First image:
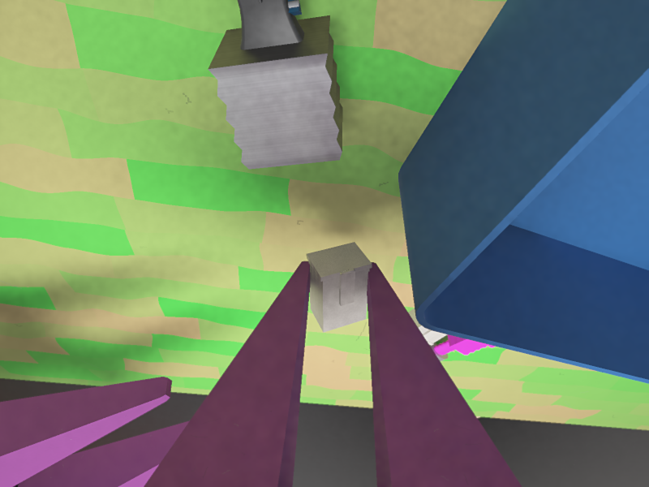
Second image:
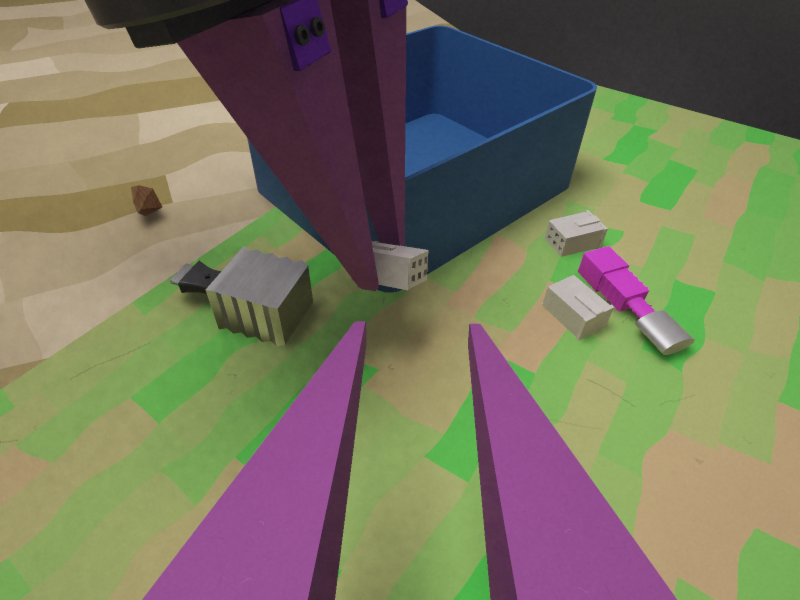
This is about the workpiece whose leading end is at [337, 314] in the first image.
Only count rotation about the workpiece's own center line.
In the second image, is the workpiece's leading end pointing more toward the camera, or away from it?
Toward
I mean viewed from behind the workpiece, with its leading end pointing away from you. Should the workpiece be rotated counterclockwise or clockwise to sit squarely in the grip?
Clockwise
